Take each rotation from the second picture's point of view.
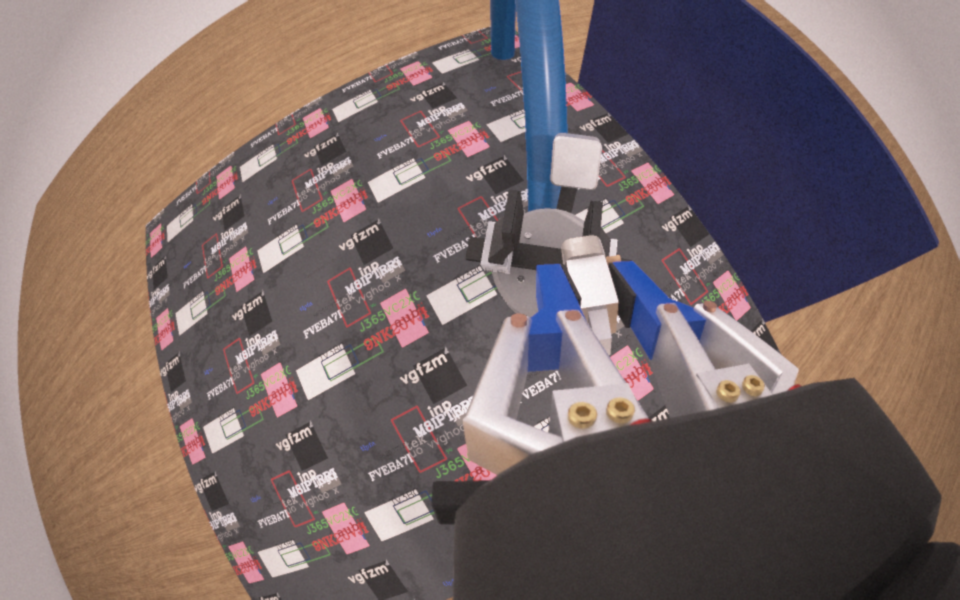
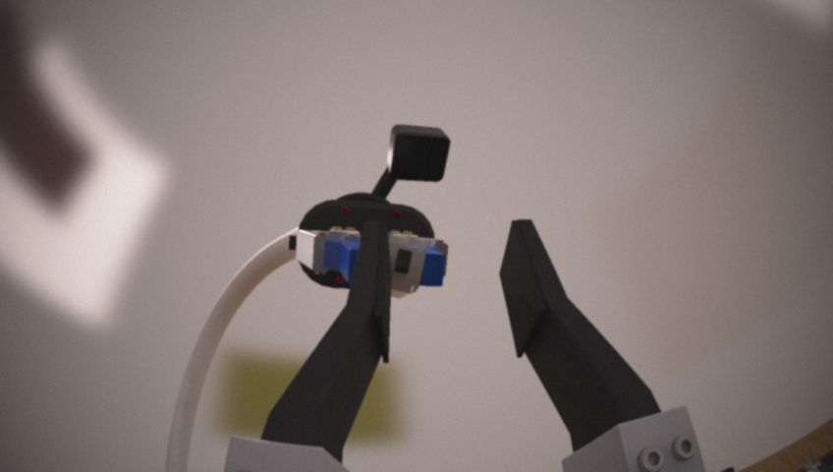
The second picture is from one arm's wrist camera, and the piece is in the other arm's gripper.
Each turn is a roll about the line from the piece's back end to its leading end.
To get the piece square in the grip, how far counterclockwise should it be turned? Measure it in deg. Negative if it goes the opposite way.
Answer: 12
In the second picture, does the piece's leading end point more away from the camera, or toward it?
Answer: Toward
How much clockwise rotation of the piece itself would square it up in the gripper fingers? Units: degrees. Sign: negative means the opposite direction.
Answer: -12
